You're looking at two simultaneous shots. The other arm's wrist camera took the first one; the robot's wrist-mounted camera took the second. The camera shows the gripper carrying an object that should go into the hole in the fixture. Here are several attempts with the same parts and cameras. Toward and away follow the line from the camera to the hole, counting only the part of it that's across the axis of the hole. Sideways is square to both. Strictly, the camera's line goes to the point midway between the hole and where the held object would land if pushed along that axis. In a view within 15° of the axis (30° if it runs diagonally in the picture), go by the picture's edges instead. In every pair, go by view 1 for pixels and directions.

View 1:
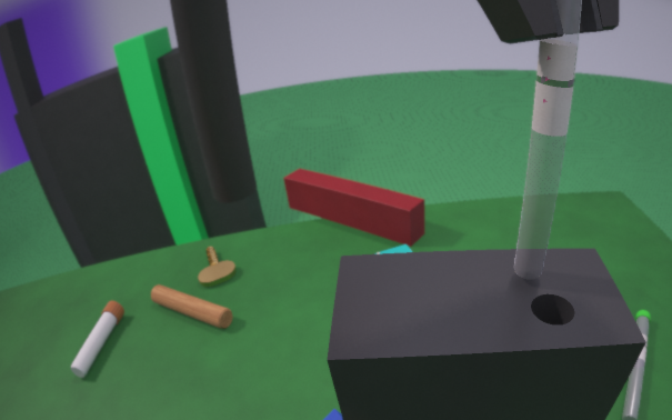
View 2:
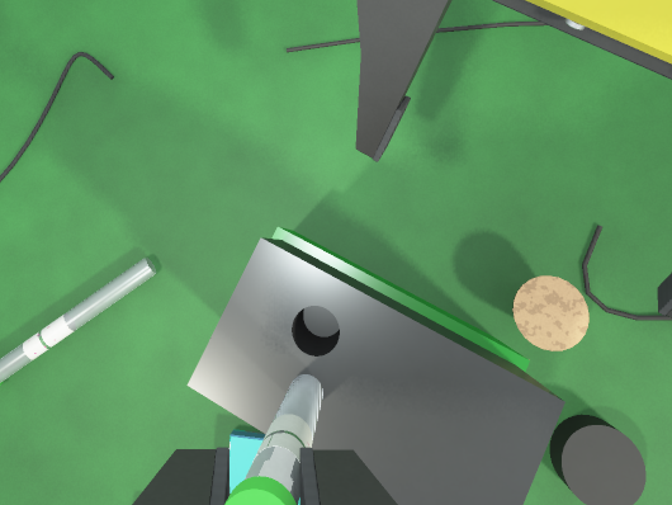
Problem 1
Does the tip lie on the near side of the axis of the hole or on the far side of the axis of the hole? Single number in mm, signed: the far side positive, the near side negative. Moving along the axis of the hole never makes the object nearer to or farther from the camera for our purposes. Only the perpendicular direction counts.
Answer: 11.2
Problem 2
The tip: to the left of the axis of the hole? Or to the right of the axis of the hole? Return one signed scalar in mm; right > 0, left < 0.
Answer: -9.5
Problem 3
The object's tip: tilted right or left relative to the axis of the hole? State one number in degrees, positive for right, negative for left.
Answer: 0
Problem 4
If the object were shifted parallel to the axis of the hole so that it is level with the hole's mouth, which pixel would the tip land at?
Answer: [526, 277]

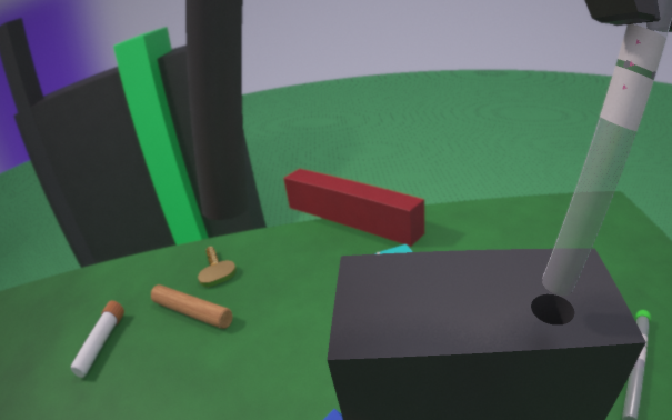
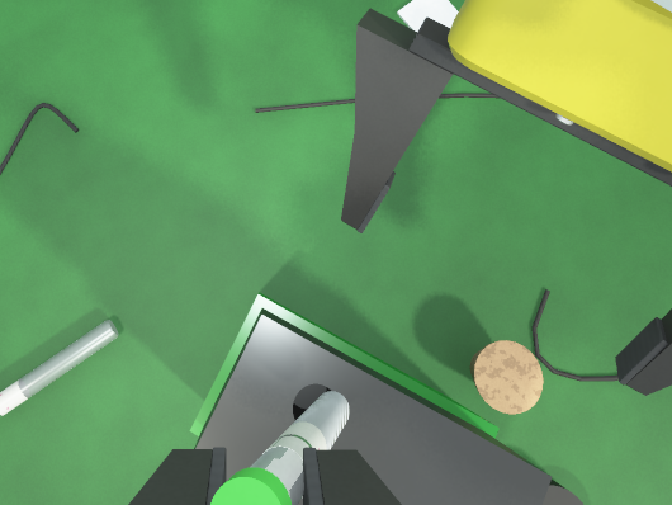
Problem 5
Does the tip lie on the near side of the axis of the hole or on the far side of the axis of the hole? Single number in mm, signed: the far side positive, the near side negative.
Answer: -3.9
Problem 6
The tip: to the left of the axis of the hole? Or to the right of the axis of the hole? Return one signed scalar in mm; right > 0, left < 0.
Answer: -0.5
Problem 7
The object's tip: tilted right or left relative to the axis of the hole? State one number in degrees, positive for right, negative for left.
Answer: -8
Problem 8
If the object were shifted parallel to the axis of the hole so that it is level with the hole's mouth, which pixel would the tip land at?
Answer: [548, 317]

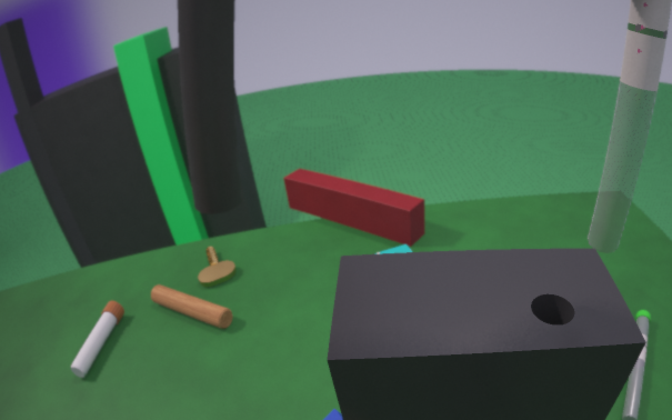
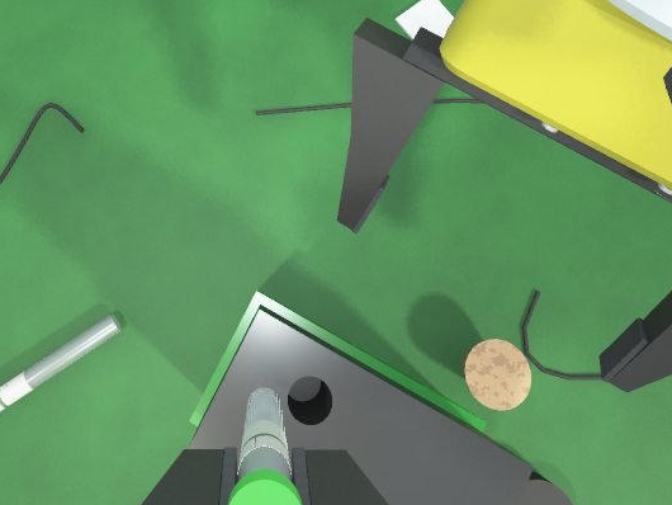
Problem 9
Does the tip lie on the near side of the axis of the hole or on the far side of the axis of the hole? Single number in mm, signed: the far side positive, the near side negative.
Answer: 9.9
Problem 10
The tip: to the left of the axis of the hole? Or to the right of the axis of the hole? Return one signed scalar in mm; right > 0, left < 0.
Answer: 8.4
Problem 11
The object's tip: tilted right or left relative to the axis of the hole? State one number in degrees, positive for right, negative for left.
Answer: 0
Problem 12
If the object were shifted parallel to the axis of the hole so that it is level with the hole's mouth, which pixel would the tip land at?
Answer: [586, 296]
